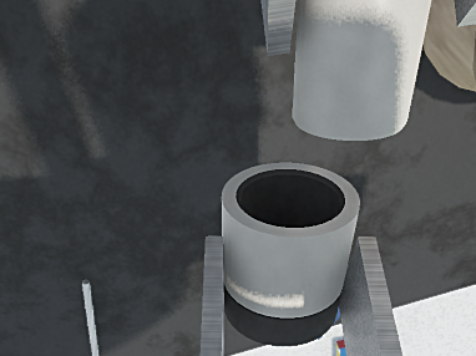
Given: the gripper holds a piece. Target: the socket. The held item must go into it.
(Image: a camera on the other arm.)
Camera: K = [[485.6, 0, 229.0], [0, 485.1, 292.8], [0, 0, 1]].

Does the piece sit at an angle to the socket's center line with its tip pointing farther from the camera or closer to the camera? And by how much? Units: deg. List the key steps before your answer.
If it were straight, the piece would be seen about 67° from end-on
It's seen about 72° from end-on
Its back end leans 72 - 67 = 5° farther from the camera, so its tip points closer to the camera
=> closer, 5 degrees

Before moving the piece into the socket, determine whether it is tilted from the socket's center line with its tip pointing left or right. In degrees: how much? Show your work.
Tip at [347, 121]
10 mm back along its center line: [355, 59]
If it were straight, that would be at [358, 61]
The difference has a component of 2.3 px left
At about 6.28 px/mm, that's 2.3 / 6.28 = 0.4 mm
Its back end leans asin(0.4 / 10) = 2° that way, so its tip points right
=> right, 2 degrees

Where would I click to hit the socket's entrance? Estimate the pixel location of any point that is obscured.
[290, 196]

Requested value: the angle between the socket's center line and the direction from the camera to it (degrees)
58 degrees

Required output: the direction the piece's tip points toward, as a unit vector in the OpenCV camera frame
[0.02, 0.79, 0.62]

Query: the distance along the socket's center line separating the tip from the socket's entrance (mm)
15.5 mm

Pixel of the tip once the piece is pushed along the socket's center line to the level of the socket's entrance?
[335, 197]

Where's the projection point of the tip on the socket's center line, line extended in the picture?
[297, 120]
